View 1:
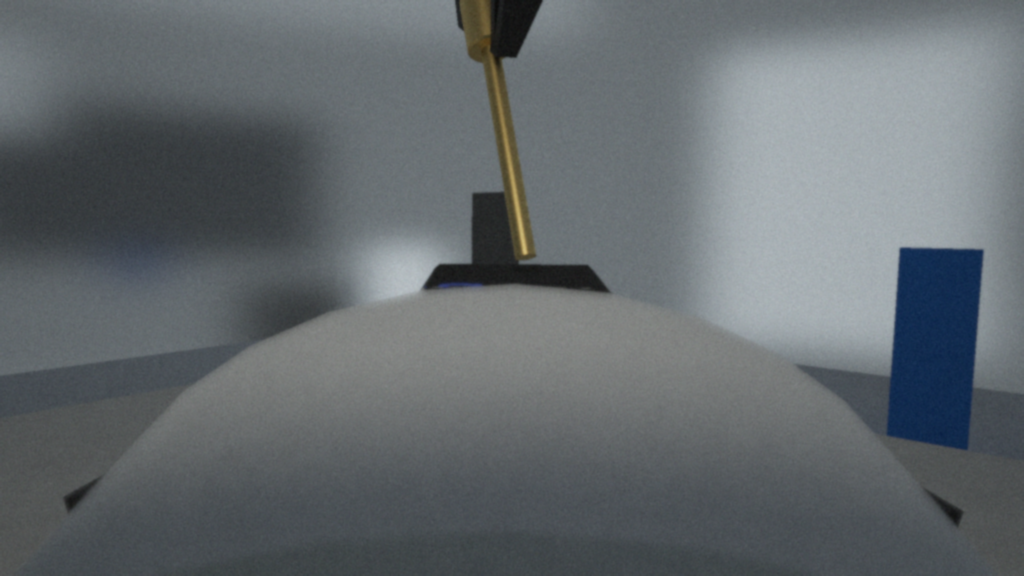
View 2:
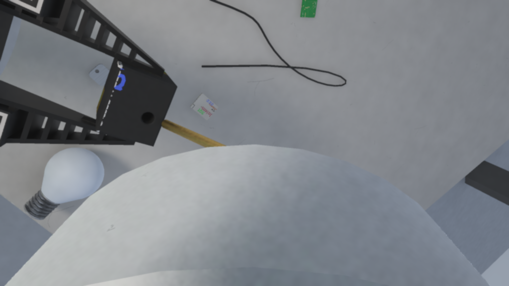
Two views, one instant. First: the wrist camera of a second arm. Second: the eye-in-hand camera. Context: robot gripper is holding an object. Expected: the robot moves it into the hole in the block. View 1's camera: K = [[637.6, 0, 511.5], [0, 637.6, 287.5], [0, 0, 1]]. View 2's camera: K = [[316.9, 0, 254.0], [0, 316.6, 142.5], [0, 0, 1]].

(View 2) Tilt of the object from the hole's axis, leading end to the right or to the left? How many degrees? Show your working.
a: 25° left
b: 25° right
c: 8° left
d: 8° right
Leading end at (165, 123)
30 mm back along its center line: (207, 143)
If it were straight, that would be at (177, 148)
The difference has a component of 30.9 px to the right
At about 2.39 px/mm, that's 30.9 / 2.39 = 12.9 mm
Its back end leans asin(12.9 / 30) = 25° that way, so its leading end points to the left
Final answer: a
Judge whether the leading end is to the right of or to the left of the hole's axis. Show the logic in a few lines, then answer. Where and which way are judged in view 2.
Leading end at (165, 123), hole at (148, 118)
Gap along the axis ≈ 1.2 mm
Pushed straight in, it lands at (164, 123)
Its miss has a component of 13.5 px to the right
Scale that way ≈ 2.13 px/mm
Offset = 13.5 / 2.13 = 6.3 mm
Final answer: Right
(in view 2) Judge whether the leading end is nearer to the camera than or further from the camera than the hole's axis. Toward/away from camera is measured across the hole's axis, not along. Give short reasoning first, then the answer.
View 2: leading end at (165, 123), hole at (148, 118)
View 1: leading end at (525, 257), hole at (528, 269)
Let g be the gap along the axis, d the offset away from view 2's camera, and s the offset to the right in view 2
s ≈ 6.4 mm
In view 2 it looks 5.0 mm out along the axis: 0.33 g + 0.94 d - 0.06 s = 5.0
In view 1 it looks 2.5 mm out along the axis: 0.99 g + 0.12 d + 0.12 s = 2.5
Solving: g = 1.1 mm, d = 5.3 mm
Final answer: Further
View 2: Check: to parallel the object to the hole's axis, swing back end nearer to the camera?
Yes
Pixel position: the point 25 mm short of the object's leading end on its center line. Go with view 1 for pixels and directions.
(507, 148)
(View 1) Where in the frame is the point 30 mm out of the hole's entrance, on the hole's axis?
(530, 110)
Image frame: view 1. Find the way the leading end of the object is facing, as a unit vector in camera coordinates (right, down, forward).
[0.16, 0.96, -0.25]
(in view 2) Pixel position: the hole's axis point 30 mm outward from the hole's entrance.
(156, 142)
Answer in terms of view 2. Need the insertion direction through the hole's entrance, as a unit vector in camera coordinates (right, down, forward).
[-0.40, -0.38, 0.83]
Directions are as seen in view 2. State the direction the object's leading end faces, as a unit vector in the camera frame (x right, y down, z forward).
[-0.77, -0.31, 0.55]
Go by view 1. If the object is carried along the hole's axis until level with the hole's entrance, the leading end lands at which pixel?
(525, 262)
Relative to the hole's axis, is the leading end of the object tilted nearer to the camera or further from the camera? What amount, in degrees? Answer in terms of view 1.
26° nearer
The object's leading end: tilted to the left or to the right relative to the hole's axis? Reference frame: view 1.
Right
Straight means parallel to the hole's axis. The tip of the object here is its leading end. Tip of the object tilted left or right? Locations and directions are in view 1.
Right
